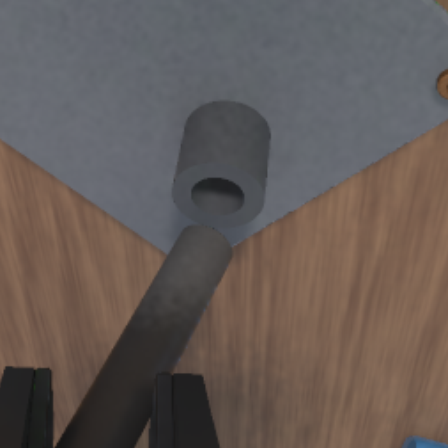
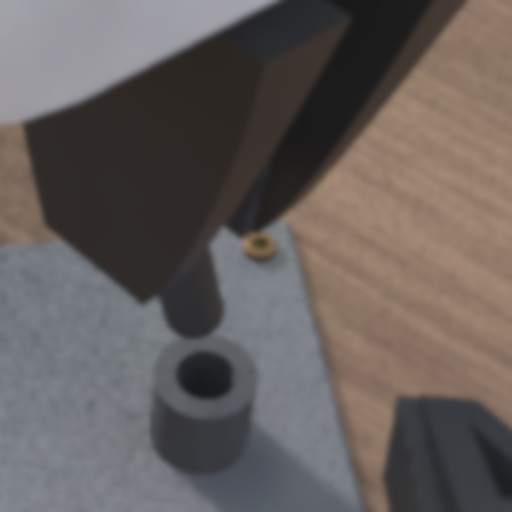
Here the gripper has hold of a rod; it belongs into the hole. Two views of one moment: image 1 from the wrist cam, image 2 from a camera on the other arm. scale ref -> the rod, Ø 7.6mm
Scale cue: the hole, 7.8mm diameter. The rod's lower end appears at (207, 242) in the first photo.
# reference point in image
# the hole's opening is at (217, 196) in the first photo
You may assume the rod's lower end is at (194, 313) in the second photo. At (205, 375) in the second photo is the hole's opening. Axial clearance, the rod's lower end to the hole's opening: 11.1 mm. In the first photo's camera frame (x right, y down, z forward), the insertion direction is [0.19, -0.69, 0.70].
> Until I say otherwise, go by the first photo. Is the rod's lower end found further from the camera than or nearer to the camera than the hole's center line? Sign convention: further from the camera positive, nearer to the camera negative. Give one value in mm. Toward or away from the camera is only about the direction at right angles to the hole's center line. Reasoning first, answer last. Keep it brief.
The first photo: tip at (207, 242), hole at (217, 196)
The second photo: tip at (194, 313), hole at (205, 375)
Let g be the gap along the axis, d the offset away from the first photo's camera, and s the offset to the right in the first photo
s ≈ -0.4 mm
In the first photo it looks 6.2 mm out along the axis: 0.72 g + 0.69 d = 6.2
In the second photo it looks 7.4 mm out along the axis: 0.58 g - 0.5 d + 0.65 s = 7.4
Solving: g = 11.0 mm, d = -2.5 mm
Answer: -2.5
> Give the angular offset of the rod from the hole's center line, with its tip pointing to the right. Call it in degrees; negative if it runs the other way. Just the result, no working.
16
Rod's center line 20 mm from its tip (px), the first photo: (143, 359)
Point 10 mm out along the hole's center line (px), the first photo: (209, 249)
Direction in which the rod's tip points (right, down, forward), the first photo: [0.45, -0.63, 0.63]
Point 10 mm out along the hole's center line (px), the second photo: (211, 329)
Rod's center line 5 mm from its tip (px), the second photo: (190, 296)
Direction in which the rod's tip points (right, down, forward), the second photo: [0.24, 0.43, 0.87]
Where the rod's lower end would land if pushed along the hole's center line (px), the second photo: (189, 365)
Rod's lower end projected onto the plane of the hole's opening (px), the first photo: (216, 184)
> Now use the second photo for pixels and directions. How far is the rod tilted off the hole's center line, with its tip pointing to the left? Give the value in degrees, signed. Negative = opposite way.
-9
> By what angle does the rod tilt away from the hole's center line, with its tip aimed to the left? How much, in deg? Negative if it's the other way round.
-9
